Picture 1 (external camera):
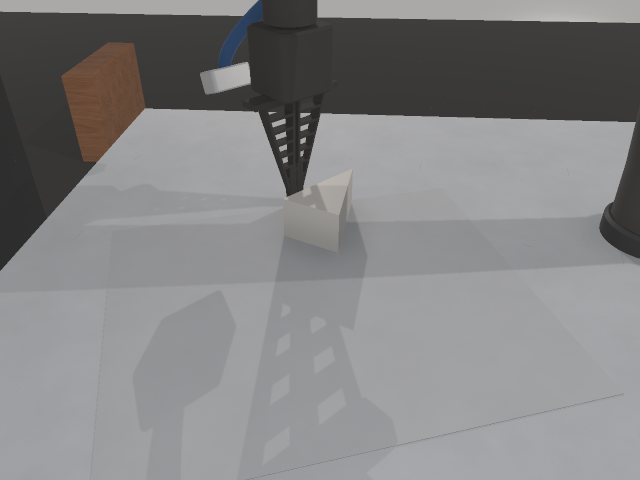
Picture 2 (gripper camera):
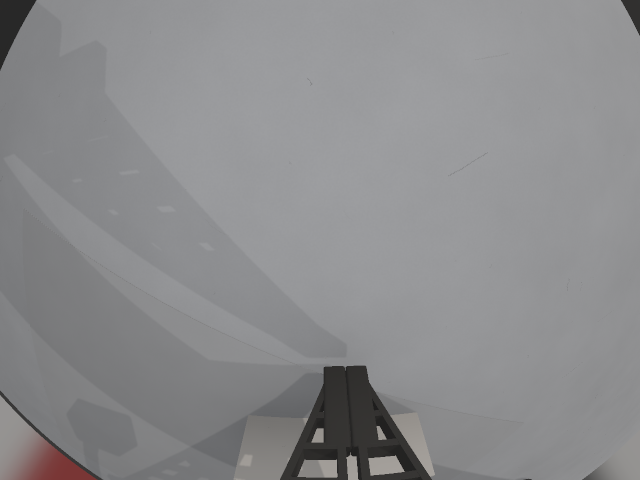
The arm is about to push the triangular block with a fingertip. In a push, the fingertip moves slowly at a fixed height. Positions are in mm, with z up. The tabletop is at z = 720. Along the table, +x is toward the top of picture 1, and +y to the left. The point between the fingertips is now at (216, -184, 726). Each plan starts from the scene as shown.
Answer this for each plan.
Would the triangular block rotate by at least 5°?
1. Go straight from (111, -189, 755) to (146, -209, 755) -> No.
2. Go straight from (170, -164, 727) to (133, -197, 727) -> Yes.
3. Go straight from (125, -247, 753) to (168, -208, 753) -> Yes.
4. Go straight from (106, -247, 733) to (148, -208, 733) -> Yes.
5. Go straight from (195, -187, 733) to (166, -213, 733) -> No.
